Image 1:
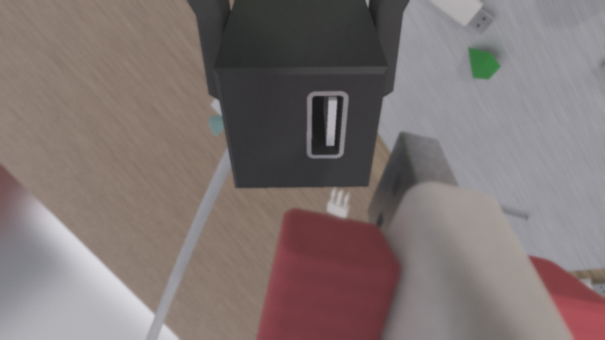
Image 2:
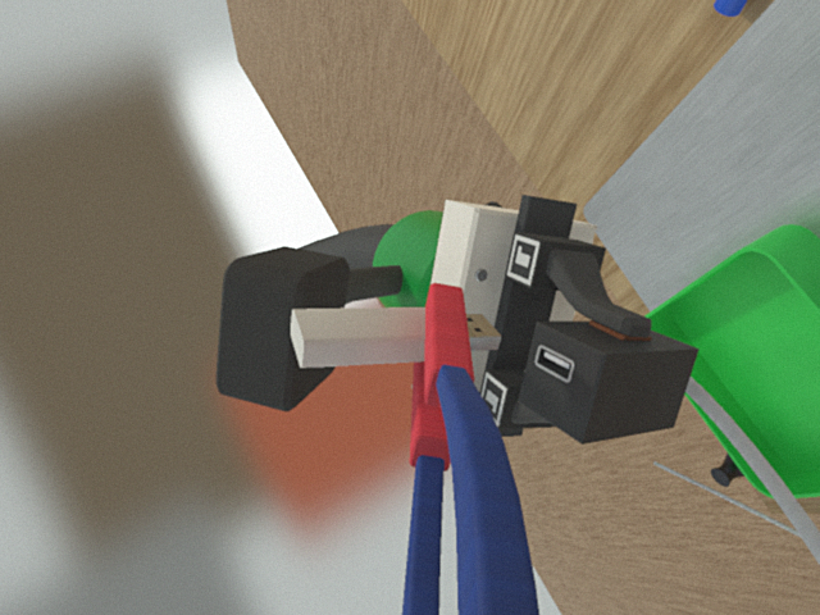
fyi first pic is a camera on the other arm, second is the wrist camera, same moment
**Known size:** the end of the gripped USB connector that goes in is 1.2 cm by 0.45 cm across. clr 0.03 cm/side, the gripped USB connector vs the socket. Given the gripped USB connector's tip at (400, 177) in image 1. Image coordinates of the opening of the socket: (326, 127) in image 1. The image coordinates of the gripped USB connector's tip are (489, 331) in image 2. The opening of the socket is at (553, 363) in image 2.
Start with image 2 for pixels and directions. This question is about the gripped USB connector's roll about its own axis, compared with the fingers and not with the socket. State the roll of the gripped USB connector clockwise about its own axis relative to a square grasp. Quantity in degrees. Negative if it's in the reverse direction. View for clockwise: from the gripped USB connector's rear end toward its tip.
0
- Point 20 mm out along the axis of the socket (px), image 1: (335, 220)
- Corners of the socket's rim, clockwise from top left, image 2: (540, 347), (572, 363), (567, 380), (536, 362)
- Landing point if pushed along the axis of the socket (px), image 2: (541, 330)
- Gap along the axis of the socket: 19.6 mm

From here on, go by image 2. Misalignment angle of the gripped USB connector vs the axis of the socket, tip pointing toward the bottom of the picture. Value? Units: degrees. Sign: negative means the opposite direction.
0
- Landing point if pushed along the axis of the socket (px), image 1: (375, 87)

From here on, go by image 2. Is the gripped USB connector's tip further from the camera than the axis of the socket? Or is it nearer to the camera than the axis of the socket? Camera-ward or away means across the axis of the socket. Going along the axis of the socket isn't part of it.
Further

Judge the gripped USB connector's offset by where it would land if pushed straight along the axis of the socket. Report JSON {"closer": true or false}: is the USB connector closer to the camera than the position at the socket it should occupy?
{"closer": false}
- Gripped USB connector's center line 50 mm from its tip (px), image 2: (309, 337)

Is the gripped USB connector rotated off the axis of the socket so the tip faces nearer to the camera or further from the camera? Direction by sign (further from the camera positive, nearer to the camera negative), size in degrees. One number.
-10

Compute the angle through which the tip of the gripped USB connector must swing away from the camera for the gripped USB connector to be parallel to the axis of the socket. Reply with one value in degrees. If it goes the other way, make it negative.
10

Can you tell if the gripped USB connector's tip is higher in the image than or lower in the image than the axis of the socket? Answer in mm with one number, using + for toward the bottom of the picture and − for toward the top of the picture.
-9.7

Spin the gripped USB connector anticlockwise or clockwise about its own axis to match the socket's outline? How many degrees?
Anticlockwise, 12°

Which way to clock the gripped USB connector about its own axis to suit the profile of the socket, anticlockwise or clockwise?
Anticlockwise
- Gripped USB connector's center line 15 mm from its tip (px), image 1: (425, 278)
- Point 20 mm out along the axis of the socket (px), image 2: (500, 366)
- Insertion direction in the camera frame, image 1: [-0.01, -0.69, 0.72]

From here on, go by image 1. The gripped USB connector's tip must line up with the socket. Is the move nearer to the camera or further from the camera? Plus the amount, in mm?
Further, 5.8 mm

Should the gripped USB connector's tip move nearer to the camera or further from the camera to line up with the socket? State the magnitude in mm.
Further, 5.8 mm
